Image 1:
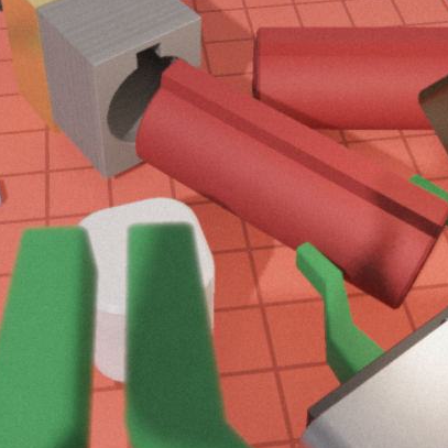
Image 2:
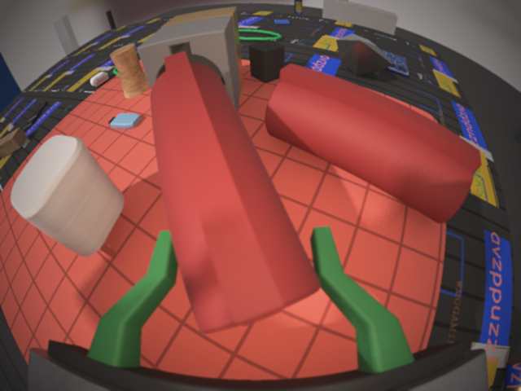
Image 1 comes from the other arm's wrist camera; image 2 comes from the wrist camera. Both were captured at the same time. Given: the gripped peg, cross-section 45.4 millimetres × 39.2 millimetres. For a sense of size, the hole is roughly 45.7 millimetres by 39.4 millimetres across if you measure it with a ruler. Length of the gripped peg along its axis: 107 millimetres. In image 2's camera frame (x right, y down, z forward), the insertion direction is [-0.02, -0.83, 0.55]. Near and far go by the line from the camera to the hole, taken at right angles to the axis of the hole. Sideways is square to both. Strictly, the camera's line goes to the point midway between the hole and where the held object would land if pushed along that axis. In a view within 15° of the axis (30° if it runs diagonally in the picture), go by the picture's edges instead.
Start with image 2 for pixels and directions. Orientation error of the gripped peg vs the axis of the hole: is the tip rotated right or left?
left
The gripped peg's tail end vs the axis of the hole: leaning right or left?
right
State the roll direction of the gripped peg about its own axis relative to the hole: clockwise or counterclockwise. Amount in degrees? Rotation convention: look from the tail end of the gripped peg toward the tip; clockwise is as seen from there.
0 degrees
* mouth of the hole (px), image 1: (152, 101)
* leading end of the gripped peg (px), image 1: (164, 113)
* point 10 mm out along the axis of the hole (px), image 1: (167, 115)
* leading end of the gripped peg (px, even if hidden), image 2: (186, 94)
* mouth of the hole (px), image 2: (189, 87)
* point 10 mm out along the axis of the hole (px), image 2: (185, 96)
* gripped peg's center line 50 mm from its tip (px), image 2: (207, 164)
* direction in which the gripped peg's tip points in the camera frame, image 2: [-0.37, -0.83, 0.42]
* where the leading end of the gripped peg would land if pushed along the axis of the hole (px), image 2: (189, 87)
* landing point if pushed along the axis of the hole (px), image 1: (152, 101)
